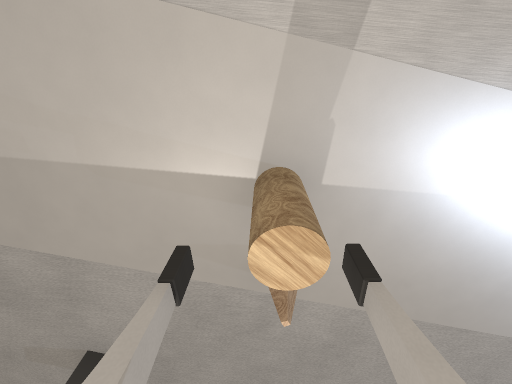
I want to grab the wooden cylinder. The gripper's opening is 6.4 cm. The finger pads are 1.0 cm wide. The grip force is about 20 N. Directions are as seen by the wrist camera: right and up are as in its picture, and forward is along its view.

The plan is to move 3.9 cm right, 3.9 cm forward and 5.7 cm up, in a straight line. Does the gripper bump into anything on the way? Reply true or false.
false
